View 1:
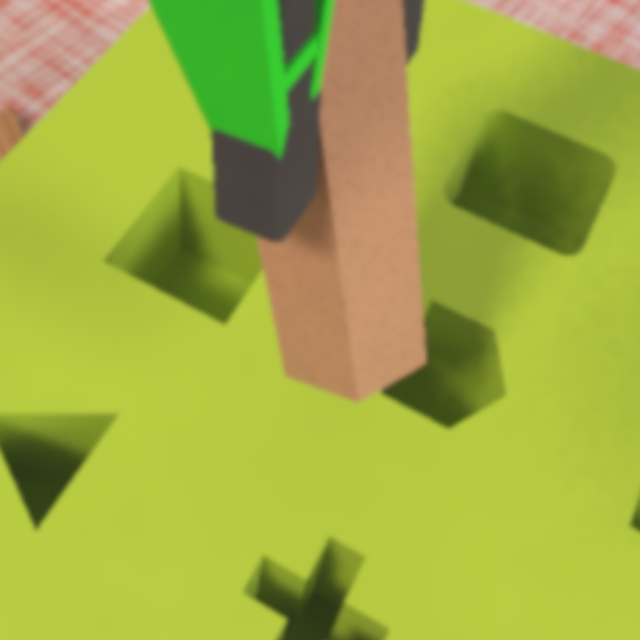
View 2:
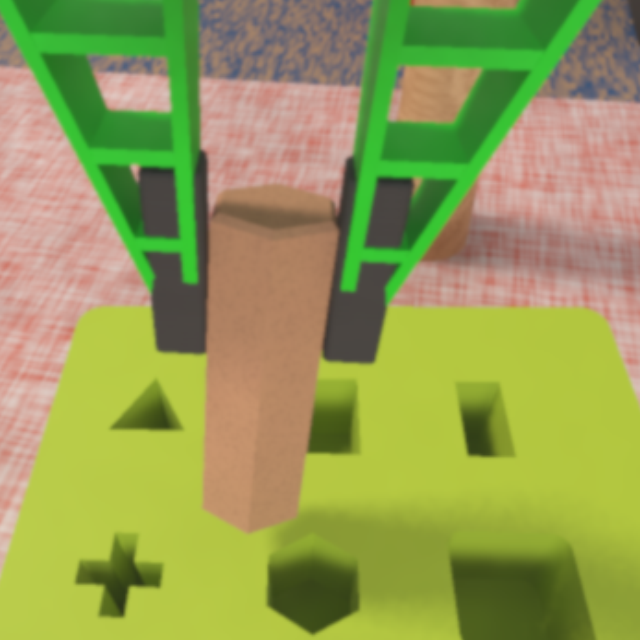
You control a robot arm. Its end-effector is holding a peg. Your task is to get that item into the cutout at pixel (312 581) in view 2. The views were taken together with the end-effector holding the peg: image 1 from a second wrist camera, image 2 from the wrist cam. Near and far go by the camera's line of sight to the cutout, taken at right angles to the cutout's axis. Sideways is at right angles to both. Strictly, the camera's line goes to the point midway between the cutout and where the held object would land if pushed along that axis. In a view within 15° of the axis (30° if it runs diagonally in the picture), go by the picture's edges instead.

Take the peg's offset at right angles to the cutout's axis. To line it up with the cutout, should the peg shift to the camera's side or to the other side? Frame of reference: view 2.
the camera's side
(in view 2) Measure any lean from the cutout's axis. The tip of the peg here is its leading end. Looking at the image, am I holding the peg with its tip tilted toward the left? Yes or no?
Yes
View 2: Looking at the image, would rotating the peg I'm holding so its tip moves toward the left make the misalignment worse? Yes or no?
Yes
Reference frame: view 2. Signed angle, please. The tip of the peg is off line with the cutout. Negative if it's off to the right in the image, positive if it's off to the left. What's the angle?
7°
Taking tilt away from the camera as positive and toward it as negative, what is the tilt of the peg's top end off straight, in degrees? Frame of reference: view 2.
+16°
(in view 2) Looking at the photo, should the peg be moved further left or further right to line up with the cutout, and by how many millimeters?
Further right, 13.6 mm
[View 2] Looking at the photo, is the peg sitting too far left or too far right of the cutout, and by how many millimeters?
Too far left, 13.6 mm
